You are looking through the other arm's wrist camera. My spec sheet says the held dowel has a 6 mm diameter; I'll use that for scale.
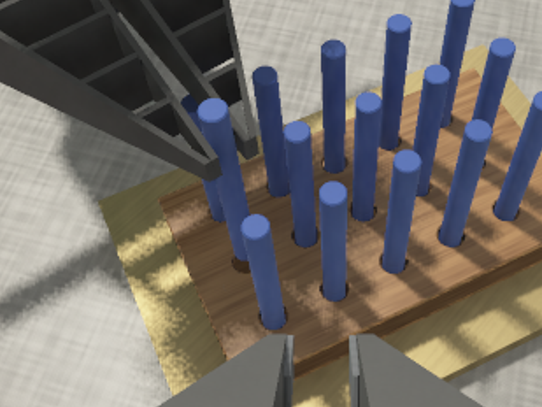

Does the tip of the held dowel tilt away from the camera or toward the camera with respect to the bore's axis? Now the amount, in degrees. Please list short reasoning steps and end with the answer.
Tip at [245, 251]
50 mm back along its center line: [221, 144]
If it were straight, that would be at [220, 144]
The difference has a component of 0.8 px toward the camera
At about 3.92 px/mm, that's 0.8 / 3.92 = 0.2 mm
Its tail end leans asin(0.2 / 50) = 0° that way
=> 0 degrees

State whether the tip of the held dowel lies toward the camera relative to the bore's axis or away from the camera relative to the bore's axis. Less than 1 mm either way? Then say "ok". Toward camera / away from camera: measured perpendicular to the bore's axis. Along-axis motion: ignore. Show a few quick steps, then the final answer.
Tip at [245, 251], bore at [246, 260]
Gap along the axis ≈ 6.5 mm
Pushed straight in, it lands at [248, 261]
Its miss has a component of 1.2 px toward the camera
Scale that way ≈ 3.3 px/mm
Offset = 1.2 / 3.3 = 0.4 mm
=> ok
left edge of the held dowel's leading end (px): [234, 253]
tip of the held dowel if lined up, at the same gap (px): [243, 250]
